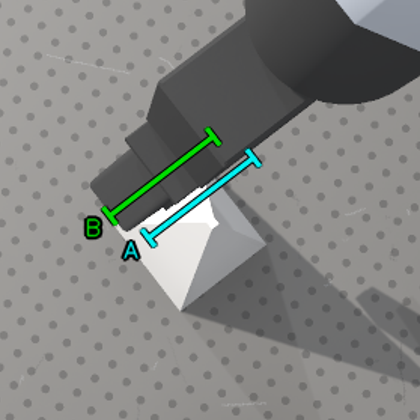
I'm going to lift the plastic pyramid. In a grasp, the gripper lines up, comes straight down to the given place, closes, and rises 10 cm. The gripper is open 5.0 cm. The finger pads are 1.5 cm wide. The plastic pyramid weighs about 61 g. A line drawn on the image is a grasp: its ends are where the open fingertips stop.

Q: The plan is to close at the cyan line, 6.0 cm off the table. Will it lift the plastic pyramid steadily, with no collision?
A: Yes.
